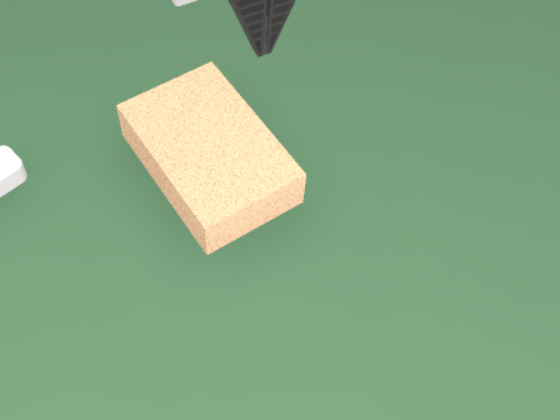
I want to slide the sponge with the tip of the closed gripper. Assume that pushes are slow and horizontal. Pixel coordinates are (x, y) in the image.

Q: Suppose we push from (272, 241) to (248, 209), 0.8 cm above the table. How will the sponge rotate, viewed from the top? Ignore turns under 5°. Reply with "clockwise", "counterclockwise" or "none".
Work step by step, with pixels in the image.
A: In the image, it goes mostly up.
The center of mass is at (209, 153). Projected to the push's height, it's at (209, 160).
The push's line passes through the center of mass.
Pushing up, through the center of mass, slides it with almost no turn.
Answer: none
